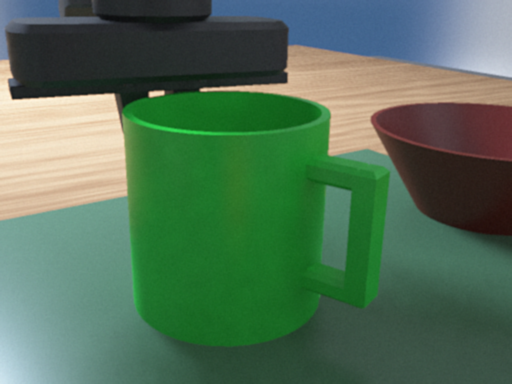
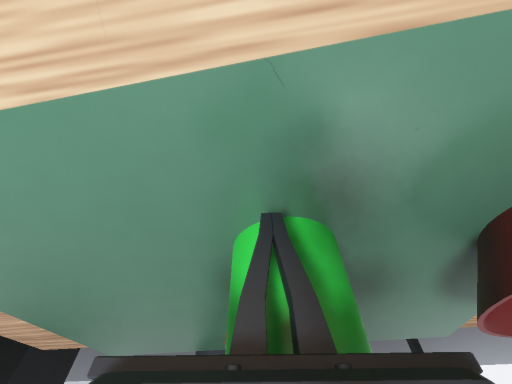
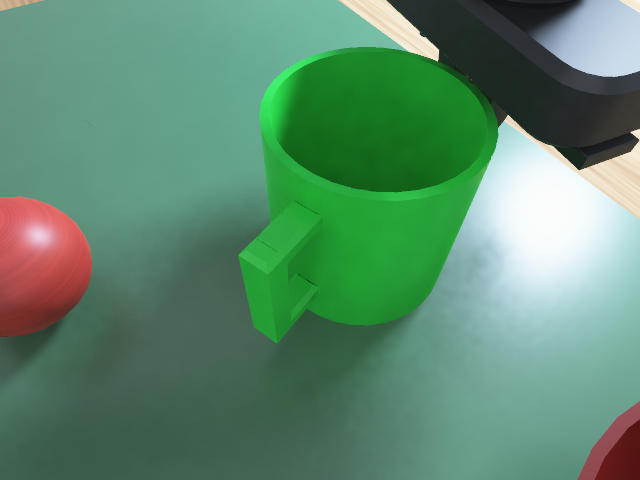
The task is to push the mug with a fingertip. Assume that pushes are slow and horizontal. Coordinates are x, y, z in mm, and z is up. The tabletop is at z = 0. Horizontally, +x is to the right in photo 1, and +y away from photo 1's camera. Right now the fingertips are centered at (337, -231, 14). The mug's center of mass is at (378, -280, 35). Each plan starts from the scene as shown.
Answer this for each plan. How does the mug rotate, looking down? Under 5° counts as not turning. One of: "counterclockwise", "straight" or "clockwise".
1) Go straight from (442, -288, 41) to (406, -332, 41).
clockwise
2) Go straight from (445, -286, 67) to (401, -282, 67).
straight
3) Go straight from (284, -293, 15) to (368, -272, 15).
clockwise
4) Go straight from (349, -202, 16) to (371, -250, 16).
straight
